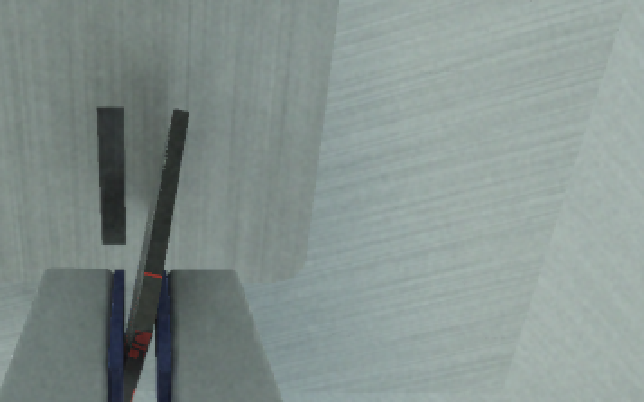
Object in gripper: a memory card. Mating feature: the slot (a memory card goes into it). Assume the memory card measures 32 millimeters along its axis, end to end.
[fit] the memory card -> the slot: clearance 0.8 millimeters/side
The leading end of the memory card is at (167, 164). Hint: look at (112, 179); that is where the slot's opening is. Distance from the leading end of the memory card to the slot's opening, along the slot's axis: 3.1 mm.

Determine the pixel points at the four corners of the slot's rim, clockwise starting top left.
(96, 106), (124, 106), (126, 245), (101, 244)

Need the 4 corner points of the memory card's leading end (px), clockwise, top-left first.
(174, 107), (190, 110), (162, 214), (148, 211)

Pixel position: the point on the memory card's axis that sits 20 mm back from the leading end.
(145, 289)

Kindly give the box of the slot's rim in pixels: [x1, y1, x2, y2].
[96, 106, 126, 245]

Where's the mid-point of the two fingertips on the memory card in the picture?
(140, 302)

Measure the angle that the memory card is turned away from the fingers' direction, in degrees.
31

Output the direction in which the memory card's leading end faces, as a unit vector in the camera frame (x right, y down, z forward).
[0.17, -0.73, 0.67]

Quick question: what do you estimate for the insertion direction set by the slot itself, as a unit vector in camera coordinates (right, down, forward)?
[0.02, -0.56, 0.83]

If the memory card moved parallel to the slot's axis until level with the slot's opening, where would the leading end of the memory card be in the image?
(167, 150)

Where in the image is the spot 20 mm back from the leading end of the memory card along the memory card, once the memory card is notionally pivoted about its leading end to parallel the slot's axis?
(171, 268)

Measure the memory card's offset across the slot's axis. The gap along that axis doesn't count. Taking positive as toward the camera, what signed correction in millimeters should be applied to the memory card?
-5.3 mm

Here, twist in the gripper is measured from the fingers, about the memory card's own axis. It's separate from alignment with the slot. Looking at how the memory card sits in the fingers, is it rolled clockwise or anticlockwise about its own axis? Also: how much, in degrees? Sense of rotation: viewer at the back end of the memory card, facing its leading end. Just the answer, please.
7° clockwise

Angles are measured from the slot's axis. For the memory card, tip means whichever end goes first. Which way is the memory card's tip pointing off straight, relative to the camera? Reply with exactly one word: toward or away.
toward

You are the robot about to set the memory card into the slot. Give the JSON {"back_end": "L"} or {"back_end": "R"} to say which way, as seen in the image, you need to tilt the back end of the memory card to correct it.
{"back_end": "R"}

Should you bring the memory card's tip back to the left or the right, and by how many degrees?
The left, 9°

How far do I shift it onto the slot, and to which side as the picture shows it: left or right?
7.8 mm to the left

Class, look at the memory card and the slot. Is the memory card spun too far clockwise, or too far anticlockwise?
clockwise

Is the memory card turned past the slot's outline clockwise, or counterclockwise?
clockwise
